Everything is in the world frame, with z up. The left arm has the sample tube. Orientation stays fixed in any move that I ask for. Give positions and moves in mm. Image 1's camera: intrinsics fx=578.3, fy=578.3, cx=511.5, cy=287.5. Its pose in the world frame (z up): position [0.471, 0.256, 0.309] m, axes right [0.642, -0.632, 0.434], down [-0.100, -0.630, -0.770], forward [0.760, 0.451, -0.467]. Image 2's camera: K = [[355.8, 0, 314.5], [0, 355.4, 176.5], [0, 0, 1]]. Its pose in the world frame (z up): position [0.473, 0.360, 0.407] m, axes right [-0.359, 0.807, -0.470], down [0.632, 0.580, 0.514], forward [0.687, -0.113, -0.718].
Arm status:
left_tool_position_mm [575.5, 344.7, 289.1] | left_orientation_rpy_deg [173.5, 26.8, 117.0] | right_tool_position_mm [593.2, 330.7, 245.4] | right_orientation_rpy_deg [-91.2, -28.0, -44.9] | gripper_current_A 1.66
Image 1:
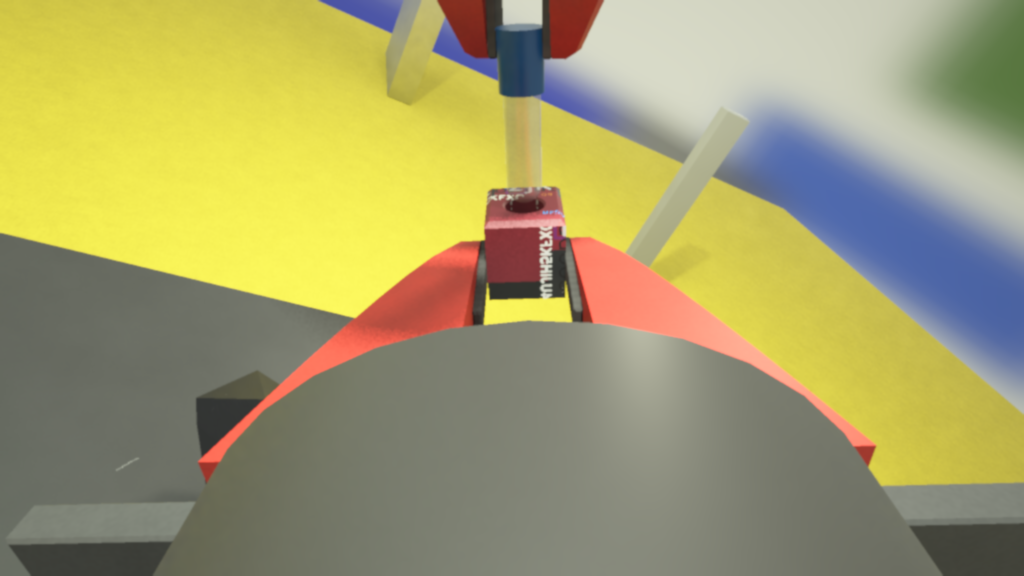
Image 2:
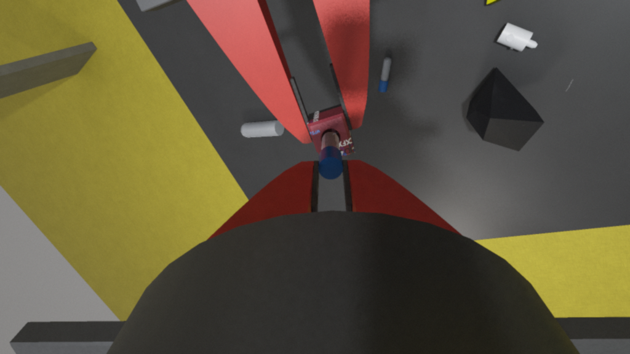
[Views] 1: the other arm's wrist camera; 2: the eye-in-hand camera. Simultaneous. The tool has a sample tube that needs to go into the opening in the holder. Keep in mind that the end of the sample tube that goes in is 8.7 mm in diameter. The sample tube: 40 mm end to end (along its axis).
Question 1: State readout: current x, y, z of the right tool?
[593.2, 330.7, 245.4]

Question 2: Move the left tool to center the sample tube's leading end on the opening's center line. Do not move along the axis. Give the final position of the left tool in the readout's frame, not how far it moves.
[575.8, 345.1, 289.1]

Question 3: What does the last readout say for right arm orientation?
[-91.2, -28.0, -44.9]

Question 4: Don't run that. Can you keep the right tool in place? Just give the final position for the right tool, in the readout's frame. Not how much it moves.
[593.2, 330.7, 245.4]
